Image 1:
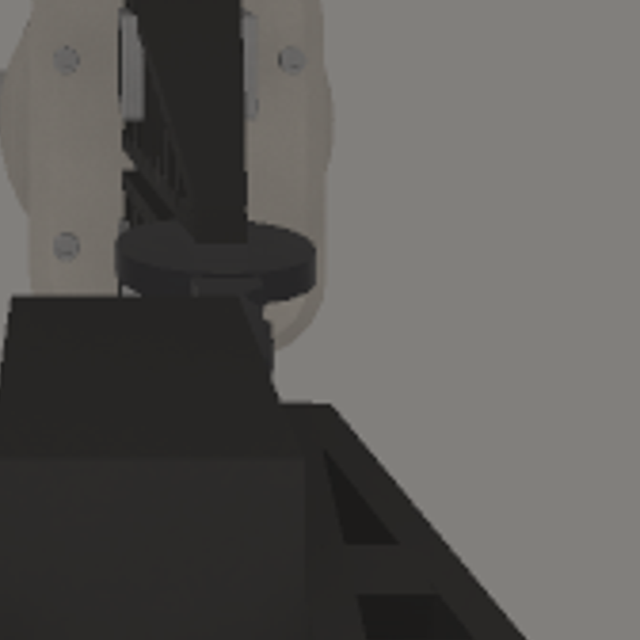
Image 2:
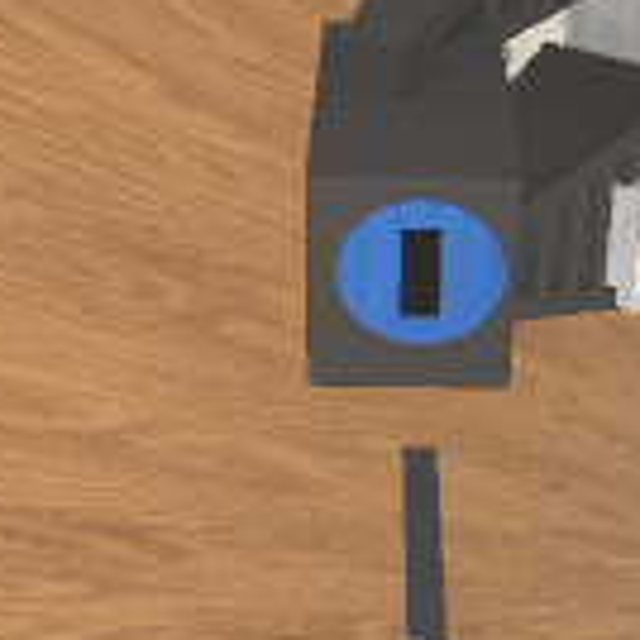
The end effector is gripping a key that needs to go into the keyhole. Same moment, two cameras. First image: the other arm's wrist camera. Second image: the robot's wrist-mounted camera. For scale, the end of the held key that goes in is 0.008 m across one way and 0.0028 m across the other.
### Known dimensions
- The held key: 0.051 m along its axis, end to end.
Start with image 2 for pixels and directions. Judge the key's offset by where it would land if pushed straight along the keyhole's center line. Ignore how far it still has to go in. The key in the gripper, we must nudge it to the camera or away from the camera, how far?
To the camera, 15 mm.
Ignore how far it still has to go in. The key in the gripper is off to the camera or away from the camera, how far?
Away from the camera, 15 mm.
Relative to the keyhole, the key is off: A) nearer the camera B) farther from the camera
B
